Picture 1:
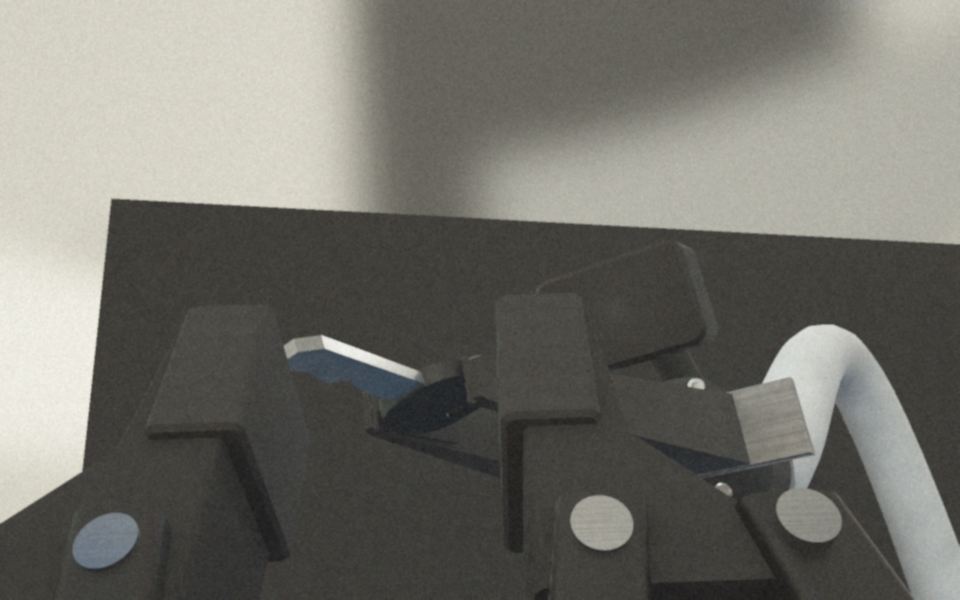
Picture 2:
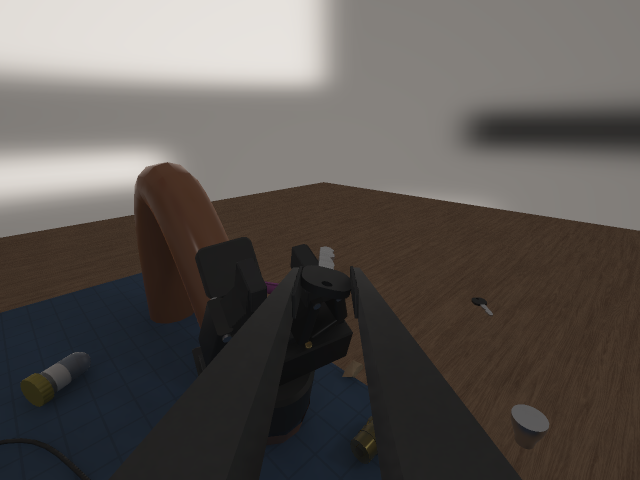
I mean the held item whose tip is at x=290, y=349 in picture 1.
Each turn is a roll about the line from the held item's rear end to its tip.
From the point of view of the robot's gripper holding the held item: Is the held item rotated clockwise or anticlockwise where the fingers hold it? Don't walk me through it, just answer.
clockwise

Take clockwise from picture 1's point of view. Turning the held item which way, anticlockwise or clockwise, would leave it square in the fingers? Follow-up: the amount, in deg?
clockwise, 15°

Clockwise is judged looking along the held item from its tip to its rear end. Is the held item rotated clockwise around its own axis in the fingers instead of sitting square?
no

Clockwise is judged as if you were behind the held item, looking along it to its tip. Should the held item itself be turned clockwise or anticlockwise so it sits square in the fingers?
anticlockwise

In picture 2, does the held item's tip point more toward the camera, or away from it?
away
